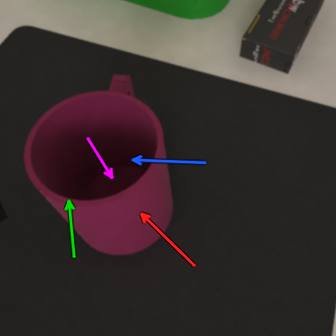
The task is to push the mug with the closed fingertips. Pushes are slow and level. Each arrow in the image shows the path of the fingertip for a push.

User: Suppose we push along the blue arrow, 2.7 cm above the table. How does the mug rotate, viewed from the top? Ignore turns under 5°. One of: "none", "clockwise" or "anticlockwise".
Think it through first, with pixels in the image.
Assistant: The push goes from [205, 162] to [133, 159].
In the image, it goes mostly left.
The center of mass is at [116, 177]. Projected to the push's height, it's at [120, 187].
The push's line passes above the center of mass.
Pushing left, above the center of mass, turns it counterclockwise.
Answer: anticlockwise
